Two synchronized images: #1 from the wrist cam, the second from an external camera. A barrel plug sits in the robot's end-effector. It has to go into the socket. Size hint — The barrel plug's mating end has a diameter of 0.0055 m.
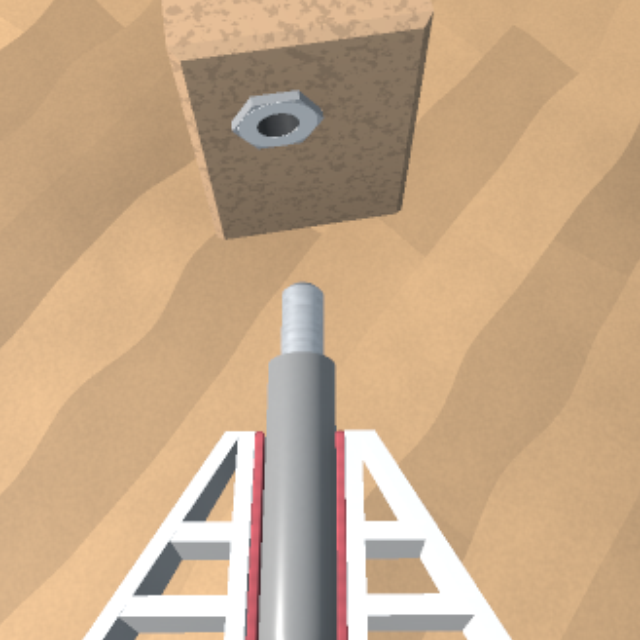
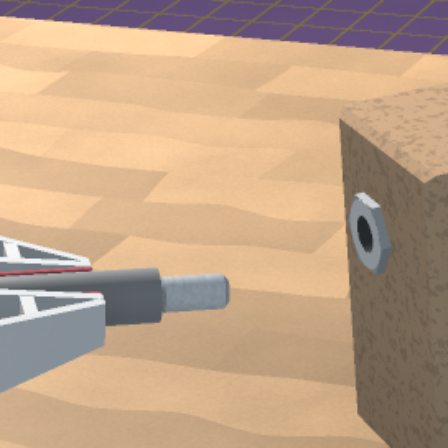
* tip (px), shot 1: [303, 289]
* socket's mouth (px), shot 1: [278, 125]
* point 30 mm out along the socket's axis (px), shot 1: [311, 322]
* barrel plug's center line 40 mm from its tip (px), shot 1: [298, 617]
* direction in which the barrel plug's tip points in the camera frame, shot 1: [0.00, -0.82, 0.57]
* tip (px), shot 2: [227, 290]
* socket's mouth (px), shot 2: [365, 234]
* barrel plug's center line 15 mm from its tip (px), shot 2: [131, 296]
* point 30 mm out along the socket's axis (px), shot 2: [188, 276]
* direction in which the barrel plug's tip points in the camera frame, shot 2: [0.96, -0.03, 0.28]
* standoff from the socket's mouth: 23.7 mm
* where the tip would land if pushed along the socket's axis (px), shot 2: [366, 256]
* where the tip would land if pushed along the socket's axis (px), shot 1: [278, 140]
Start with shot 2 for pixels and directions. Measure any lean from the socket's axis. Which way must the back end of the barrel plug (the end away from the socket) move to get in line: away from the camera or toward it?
Toward it
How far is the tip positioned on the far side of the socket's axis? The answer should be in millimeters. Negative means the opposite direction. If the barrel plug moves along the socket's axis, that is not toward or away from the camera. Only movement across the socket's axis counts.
1.9
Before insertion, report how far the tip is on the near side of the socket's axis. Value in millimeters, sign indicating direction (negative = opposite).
-1.9
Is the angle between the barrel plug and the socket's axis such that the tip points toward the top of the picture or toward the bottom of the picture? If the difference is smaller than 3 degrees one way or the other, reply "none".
down
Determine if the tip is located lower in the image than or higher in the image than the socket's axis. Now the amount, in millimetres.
lower, 3.5 mm
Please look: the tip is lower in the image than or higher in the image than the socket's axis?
lower
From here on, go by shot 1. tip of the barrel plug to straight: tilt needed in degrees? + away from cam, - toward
-7°
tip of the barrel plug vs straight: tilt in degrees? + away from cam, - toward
+7°
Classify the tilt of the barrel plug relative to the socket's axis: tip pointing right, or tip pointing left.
right
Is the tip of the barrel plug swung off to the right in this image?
Yes.
